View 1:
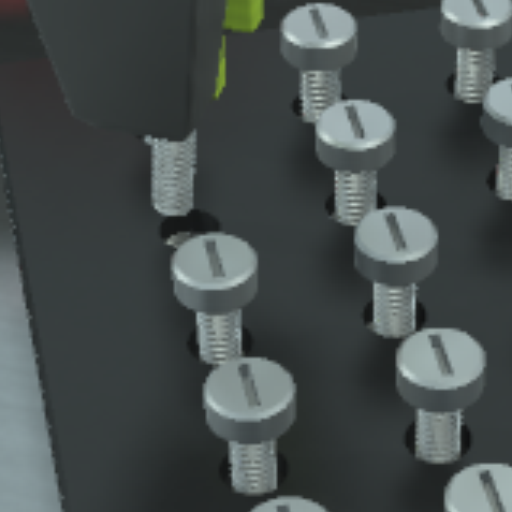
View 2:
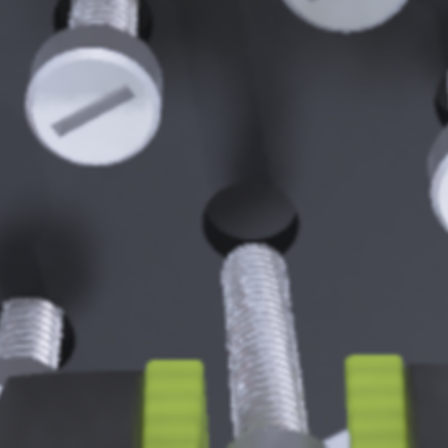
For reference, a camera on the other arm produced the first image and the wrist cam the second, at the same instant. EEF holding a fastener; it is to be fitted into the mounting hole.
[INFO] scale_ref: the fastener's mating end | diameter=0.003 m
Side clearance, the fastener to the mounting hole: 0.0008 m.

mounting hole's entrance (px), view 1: (190, 229)
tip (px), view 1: (173, 203)
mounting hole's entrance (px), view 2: (250, 223)
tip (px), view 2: (254, 271)
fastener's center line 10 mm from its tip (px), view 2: (266, 390)
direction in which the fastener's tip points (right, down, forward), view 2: [0.02, -0.28, 0.96]
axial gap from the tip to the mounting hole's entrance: 0.002 m
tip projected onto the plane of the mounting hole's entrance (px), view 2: (254, 242)
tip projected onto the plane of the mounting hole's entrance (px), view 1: (175, 227)
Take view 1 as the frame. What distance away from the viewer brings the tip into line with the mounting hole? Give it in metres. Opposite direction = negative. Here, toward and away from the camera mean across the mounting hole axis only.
0.000
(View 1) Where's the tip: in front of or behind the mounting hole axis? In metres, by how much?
0.000 m
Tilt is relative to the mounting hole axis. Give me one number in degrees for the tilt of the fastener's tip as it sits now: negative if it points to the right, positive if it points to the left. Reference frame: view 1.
+4°
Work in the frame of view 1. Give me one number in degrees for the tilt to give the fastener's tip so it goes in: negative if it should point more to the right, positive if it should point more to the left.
-4°
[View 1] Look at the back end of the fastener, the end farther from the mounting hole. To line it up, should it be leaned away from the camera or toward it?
Away
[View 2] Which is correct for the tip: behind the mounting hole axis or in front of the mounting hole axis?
behind
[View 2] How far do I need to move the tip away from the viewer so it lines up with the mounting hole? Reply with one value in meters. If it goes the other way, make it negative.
-0.001
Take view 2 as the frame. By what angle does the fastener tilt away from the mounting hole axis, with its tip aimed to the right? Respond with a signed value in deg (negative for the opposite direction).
-3
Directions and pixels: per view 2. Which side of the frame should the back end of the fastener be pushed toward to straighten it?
Left
